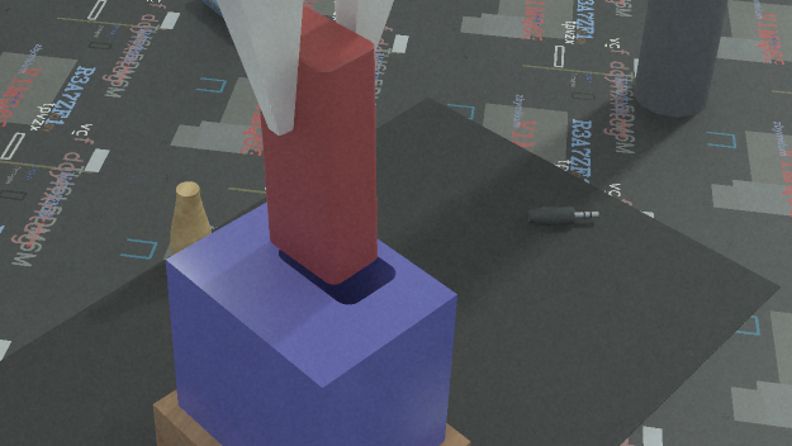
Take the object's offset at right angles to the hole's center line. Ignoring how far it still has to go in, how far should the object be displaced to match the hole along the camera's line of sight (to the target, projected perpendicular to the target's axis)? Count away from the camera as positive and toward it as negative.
-4.8 mm
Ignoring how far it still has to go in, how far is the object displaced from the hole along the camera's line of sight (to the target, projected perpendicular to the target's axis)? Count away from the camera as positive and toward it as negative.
+4.8 mm
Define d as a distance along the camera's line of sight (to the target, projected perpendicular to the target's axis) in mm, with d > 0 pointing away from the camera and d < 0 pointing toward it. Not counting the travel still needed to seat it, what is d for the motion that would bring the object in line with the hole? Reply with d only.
-4.8
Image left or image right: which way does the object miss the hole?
Image left
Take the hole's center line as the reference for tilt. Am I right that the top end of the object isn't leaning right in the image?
Yes
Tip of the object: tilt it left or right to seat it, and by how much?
Left by 2°
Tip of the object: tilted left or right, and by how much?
Right by 2°
